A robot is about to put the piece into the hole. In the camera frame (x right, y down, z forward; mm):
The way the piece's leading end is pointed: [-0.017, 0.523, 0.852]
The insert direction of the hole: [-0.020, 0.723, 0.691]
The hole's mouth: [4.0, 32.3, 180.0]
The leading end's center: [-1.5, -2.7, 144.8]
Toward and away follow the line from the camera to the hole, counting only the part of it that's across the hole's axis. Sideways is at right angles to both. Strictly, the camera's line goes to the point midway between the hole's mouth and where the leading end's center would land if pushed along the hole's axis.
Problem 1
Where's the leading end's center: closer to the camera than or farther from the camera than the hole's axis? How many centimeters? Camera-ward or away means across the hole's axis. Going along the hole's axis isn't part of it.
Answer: closer, 0.14 cm
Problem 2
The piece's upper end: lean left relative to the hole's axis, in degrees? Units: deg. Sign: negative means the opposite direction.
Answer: 0
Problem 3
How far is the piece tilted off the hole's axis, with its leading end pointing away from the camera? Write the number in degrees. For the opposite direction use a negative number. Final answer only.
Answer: 15
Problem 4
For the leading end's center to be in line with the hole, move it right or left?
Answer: right
